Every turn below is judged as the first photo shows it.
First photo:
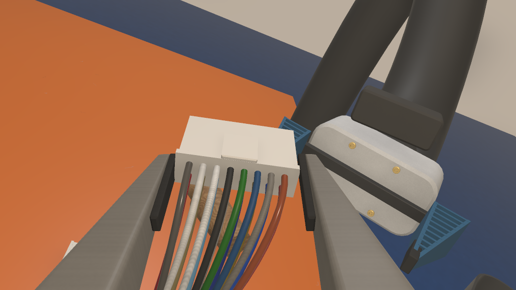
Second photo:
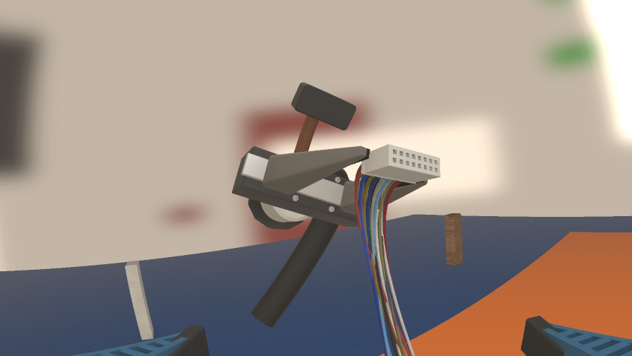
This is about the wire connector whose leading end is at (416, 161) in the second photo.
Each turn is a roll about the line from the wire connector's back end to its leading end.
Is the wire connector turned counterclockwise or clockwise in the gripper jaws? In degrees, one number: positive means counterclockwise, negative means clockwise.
-9
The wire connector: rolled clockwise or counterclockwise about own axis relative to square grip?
Clockwise
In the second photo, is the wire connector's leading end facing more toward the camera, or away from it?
Toward
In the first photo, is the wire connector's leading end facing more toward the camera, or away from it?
Away
